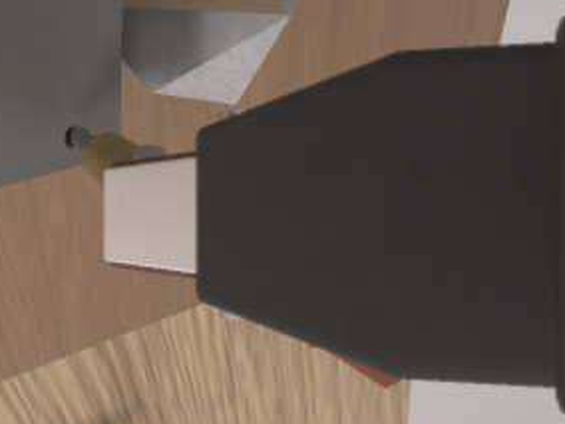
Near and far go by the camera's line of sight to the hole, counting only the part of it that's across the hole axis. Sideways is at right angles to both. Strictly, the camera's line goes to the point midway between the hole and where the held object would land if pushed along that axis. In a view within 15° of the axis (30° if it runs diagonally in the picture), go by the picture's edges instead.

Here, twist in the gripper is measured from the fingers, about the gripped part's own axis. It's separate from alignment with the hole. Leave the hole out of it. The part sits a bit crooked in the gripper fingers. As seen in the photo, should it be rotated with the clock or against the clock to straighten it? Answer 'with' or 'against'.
with
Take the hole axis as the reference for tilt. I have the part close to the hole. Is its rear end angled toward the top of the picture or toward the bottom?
Top
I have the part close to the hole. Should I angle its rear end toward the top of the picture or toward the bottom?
Bottom
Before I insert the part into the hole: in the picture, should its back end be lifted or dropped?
Dropped
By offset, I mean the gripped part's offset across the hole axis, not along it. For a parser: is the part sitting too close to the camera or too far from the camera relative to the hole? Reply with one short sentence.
It is too close to the camera.
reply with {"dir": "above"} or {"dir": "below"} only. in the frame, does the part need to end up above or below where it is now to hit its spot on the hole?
{"dir": "below"}
